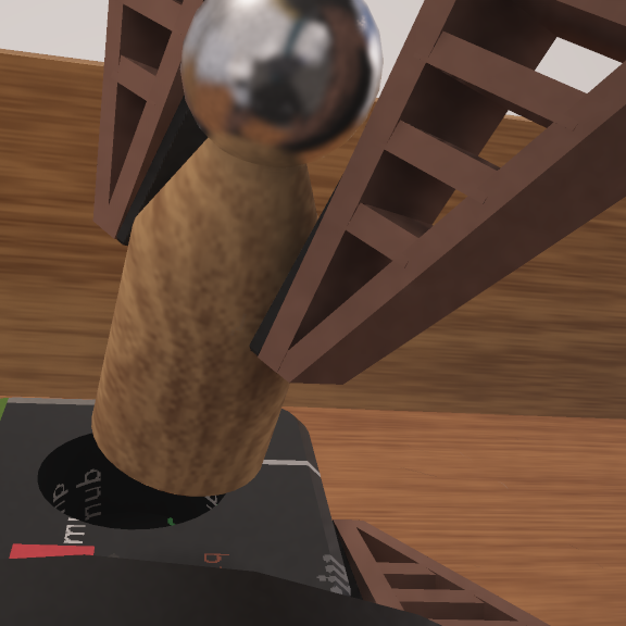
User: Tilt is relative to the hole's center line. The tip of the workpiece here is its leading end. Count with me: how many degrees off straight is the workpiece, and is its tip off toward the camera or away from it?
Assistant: 10.5 degrees, away from the camera.
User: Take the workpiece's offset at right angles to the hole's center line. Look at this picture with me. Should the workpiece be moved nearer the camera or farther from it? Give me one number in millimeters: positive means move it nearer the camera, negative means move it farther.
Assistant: -13.4 mm
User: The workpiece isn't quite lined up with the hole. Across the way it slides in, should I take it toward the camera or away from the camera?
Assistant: away
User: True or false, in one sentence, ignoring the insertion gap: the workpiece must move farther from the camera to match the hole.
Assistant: True, it must move farther from the camera.
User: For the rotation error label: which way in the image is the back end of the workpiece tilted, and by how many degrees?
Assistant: Right, 10.6°
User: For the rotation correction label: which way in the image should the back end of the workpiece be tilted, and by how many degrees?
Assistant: Left, 10.6°
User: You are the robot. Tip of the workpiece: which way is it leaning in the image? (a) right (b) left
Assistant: b
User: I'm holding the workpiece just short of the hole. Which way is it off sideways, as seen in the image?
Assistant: Right.
